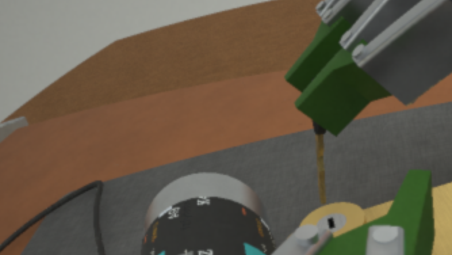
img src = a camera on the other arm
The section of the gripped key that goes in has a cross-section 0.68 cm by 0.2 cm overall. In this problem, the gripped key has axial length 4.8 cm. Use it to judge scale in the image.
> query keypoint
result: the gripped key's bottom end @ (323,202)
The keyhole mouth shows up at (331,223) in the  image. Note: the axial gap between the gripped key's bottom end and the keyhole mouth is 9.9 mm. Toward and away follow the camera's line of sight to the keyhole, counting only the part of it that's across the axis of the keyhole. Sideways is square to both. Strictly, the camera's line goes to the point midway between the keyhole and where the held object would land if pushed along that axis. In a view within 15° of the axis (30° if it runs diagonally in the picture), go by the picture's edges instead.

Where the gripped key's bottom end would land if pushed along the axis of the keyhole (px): (330,222)
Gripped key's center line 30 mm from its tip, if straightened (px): (302,134)
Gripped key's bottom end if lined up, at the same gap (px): (324,203)

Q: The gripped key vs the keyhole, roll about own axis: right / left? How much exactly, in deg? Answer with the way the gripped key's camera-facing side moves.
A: Unclear from this view: probably between 11° left and 21° right. I'd look again from closer, or from another side.

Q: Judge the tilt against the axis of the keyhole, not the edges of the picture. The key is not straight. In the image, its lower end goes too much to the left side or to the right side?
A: left

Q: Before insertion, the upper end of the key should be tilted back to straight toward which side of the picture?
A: Left

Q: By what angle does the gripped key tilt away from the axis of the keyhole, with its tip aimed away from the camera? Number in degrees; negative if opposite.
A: -7

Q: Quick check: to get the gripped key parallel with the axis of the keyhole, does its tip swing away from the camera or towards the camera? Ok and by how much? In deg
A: Away, 7°
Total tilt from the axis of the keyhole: 15°
